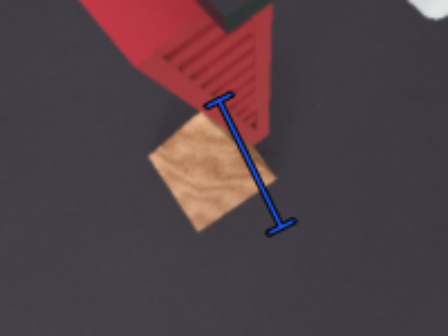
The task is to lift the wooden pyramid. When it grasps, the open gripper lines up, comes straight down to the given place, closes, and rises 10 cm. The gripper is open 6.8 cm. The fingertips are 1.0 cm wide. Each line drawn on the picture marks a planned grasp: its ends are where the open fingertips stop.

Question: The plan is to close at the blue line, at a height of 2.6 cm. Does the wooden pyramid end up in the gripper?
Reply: Yes.
